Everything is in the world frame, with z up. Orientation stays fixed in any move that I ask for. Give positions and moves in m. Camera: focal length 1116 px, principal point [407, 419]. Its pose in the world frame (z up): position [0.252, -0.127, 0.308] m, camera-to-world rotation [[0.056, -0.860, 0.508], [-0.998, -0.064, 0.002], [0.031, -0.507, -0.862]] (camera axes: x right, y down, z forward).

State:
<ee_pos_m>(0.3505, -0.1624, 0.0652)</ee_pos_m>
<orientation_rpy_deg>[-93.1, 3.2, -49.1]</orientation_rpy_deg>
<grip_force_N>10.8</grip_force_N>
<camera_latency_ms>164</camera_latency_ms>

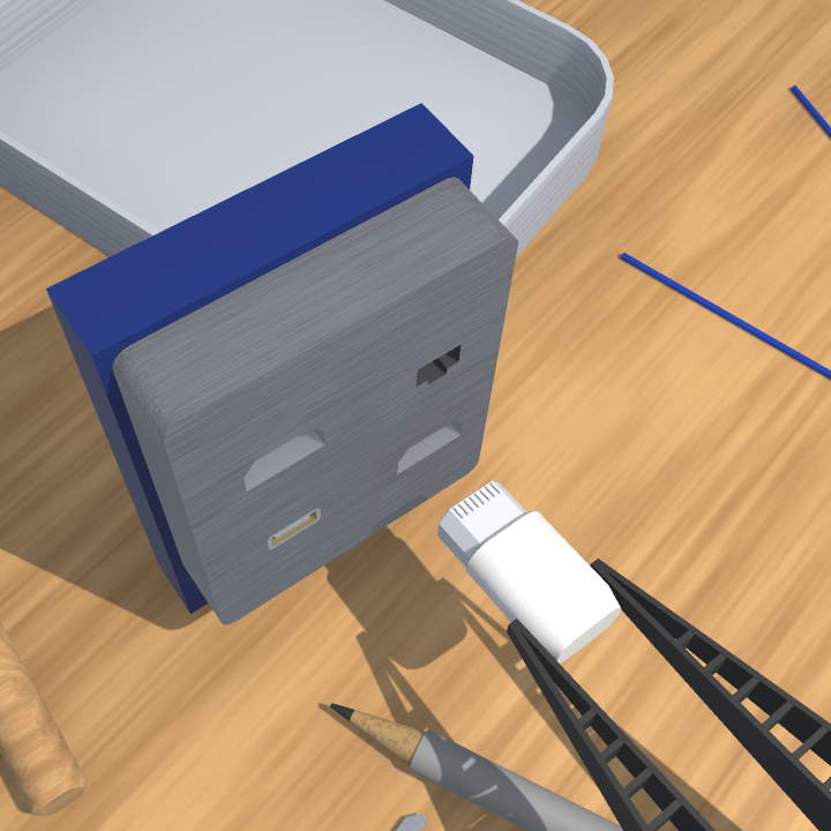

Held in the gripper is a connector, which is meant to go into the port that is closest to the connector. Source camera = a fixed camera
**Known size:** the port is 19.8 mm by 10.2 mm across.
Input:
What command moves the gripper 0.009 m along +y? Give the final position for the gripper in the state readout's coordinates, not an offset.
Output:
(0.3505, -0.1534, 0.0652)

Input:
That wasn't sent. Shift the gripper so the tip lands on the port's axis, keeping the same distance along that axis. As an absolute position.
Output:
(0.3513, -0.1634, 0.0675)
